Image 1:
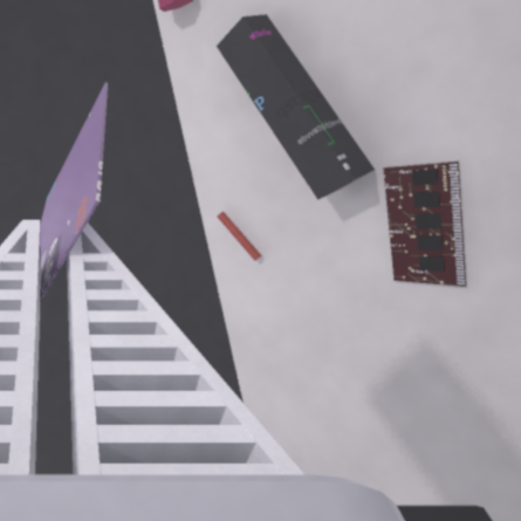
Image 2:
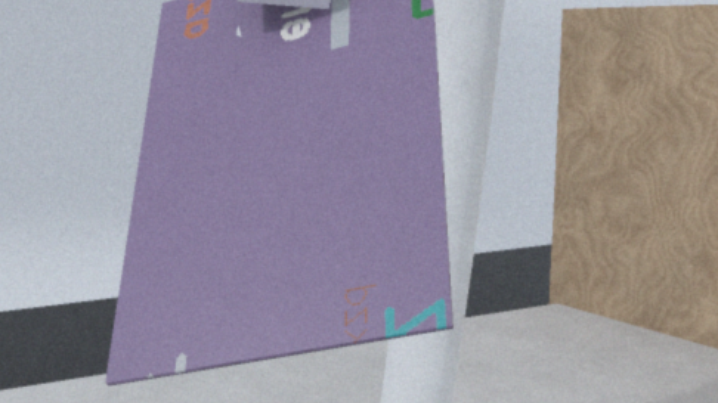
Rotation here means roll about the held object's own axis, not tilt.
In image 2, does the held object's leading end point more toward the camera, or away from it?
toward
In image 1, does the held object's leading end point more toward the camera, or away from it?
away
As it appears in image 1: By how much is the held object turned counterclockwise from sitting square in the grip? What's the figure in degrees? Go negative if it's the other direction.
-23.8
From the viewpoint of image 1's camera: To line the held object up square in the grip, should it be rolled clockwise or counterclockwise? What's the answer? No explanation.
counterclockwise
